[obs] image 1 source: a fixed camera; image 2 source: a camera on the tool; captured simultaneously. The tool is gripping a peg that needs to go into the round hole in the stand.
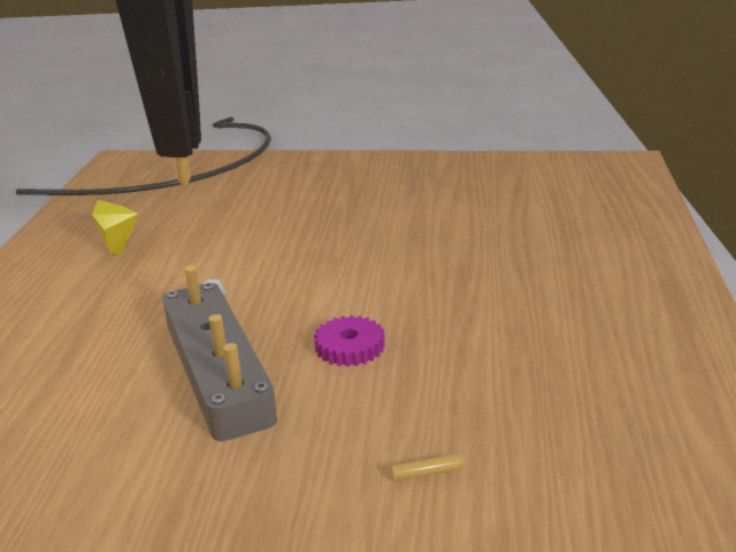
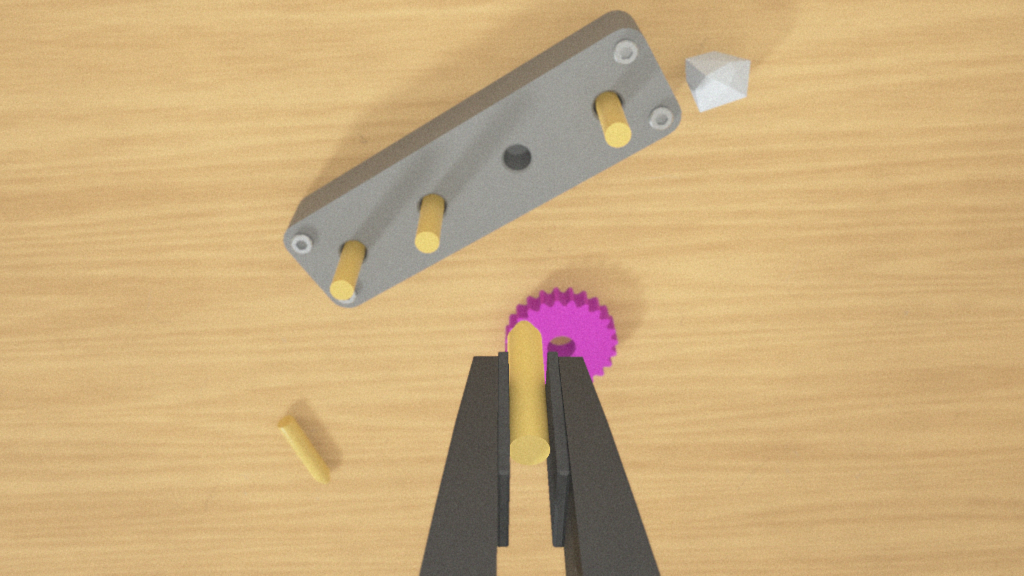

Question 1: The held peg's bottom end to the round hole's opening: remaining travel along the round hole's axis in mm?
77.1 mm
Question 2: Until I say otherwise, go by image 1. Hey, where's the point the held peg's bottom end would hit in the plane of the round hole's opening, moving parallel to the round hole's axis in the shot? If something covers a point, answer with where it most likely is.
(206, 325)
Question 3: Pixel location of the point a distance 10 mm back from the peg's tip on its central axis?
(181, 164)
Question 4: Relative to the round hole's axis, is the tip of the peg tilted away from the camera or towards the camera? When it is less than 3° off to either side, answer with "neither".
neither
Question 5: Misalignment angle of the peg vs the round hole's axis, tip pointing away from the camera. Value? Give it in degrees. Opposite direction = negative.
0
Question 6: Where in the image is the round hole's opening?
(207, 325)
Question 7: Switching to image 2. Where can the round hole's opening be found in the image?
(517, 158)
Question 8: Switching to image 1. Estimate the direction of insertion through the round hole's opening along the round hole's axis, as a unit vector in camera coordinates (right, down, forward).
[0.04, 0.87, 0.49]
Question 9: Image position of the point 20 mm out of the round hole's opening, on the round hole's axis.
(202, 291)
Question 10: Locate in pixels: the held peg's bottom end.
(184, 184)
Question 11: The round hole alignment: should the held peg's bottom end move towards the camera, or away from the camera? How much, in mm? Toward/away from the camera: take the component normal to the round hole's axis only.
away, 0.1 mm
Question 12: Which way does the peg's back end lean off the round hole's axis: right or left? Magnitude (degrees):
right, 1°
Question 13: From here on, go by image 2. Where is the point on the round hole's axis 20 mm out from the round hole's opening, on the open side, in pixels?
(519, 191)
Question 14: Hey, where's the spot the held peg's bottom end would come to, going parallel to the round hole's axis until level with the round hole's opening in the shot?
(516, 157)
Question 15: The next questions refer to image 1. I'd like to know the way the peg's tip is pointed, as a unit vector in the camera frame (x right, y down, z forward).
[0.03, 0.87, 0.49]
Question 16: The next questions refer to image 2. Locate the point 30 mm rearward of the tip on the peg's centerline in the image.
(529, 445)
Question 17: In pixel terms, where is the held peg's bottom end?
(524, 326)
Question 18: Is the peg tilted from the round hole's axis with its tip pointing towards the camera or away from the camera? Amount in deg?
towards, 1°
